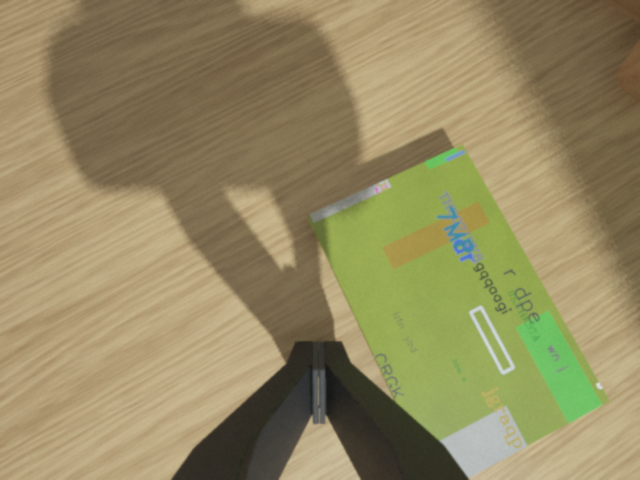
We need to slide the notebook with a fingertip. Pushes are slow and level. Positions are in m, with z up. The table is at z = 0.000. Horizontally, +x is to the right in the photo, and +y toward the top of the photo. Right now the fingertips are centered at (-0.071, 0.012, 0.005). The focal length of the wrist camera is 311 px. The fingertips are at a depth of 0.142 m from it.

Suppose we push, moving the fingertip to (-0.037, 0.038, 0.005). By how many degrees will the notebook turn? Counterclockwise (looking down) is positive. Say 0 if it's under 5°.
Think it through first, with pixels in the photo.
The push goes from (318, 364) to (391, 306).
In the photo, it goes mostly right.
The center of mass is at (447, 303).
The push's line passes above the center of mass.
Pushing right, above the center of mass, turns it clockwise.
Answer: -14
